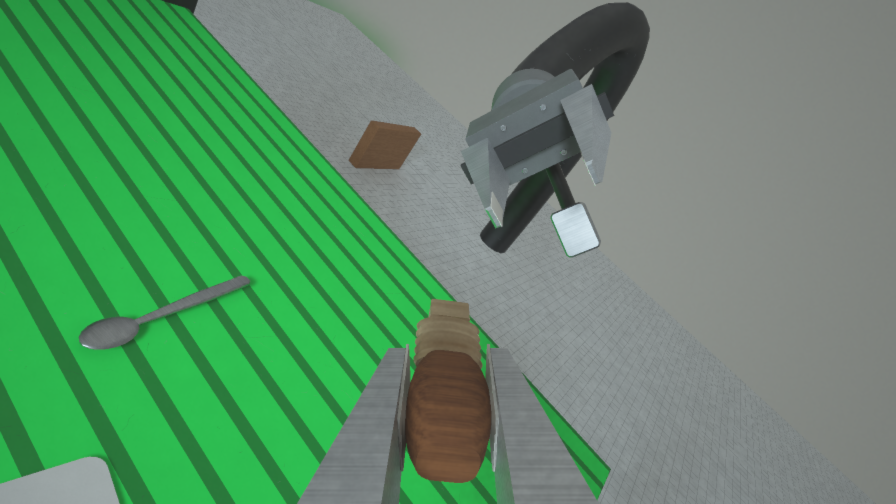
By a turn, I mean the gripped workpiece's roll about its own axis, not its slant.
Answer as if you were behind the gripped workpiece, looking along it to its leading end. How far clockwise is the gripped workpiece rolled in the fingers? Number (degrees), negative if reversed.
+8.3
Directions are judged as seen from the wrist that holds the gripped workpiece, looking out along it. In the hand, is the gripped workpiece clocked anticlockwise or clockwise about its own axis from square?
clockwise
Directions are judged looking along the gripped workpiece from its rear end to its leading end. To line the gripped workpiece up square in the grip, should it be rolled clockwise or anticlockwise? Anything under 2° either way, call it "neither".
anticlockwise
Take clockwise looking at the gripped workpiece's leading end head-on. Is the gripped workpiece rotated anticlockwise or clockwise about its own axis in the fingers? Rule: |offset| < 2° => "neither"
anticlockwise
